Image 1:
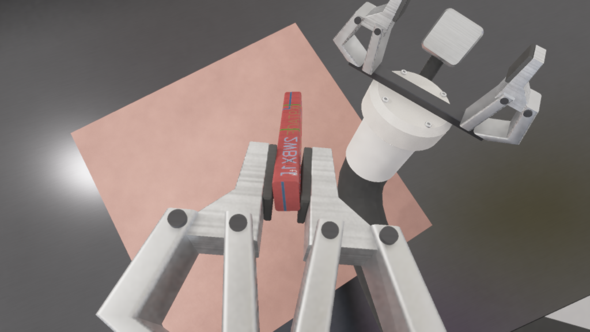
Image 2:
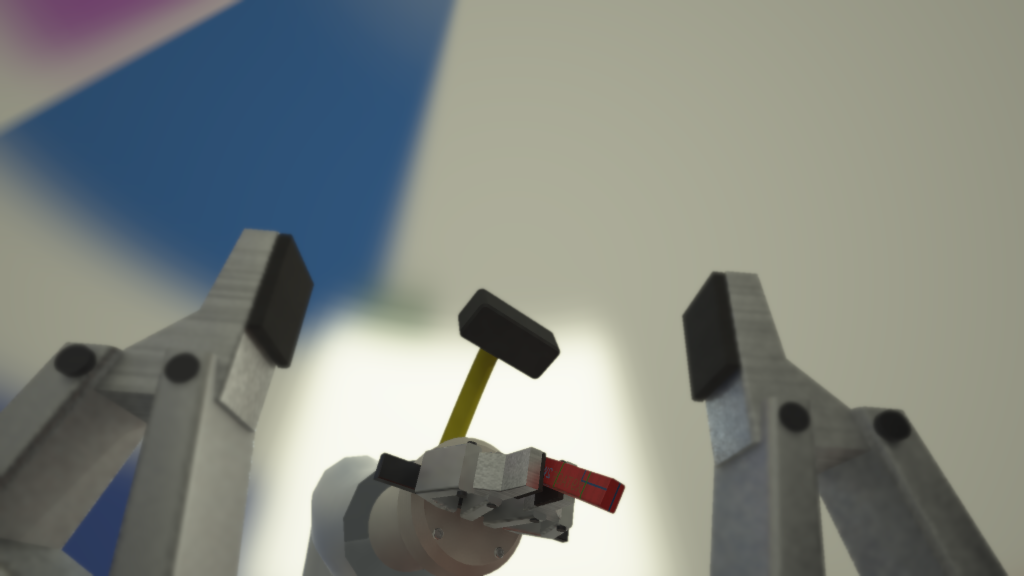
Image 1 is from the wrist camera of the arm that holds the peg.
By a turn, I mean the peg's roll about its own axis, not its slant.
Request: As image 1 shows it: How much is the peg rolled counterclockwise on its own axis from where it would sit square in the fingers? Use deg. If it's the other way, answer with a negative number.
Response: 8

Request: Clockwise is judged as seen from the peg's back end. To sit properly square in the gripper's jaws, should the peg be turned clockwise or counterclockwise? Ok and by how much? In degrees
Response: 8° clockwise
